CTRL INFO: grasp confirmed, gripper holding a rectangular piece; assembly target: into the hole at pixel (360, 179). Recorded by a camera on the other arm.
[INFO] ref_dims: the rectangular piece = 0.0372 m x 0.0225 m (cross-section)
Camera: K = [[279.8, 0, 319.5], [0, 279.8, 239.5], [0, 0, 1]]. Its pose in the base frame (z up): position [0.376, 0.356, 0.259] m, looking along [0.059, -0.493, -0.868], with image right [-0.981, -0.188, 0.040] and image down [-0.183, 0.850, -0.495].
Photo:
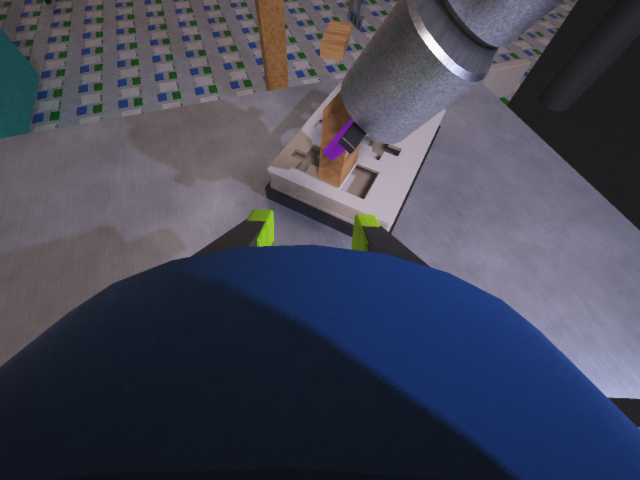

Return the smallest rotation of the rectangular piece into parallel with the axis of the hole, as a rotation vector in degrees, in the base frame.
[2, 1, 0]
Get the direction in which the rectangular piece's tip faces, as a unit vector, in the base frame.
[0.02, -0.03, -1.00]
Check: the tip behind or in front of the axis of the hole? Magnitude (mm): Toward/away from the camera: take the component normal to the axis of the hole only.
Behind, 5.3 mm
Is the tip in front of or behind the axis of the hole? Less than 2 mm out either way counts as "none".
Behind
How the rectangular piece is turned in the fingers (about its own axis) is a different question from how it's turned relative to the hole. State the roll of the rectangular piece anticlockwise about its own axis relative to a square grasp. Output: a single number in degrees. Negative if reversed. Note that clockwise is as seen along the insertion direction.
0
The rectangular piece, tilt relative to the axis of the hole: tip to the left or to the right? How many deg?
Left, 1 degree
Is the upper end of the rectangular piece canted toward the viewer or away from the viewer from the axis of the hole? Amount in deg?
Toward, 2 degrees
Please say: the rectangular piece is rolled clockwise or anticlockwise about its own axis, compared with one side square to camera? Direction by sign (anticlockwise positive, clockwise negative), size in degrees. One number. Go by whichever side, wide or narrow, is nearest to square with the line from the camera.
-21
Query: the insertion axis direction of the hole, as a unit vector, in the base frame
[0.00, 0.00, -1.00]
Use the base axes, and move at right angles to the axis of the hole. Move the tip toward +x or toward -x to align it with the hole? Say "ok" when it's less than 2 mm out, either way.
-x
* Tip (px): [337, 169]
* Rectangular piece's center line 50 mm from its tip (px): [344, 127]
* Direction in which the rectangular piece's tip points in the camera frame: [-0.05, 0.47, 0.88]
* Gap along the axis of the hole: 2.7 mm
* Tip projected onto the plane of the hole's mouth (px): [337, 171]
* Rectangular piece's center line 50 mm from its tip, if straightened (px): [343, 125]
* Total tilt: 2 degrees
